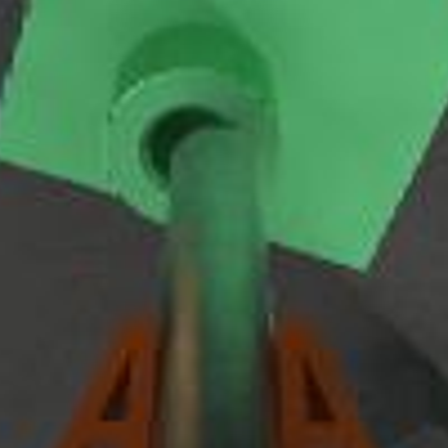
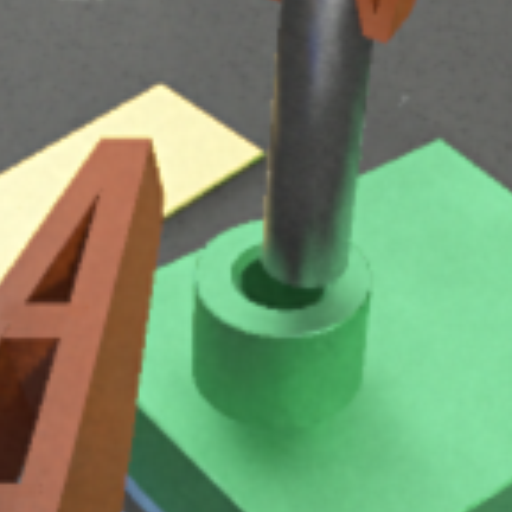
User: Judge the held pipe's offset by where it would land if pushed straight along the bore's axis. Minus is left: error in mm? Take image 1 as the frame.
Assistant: 4.1 mm
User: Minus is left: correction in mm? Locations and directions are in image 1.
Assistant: -4.1 mm
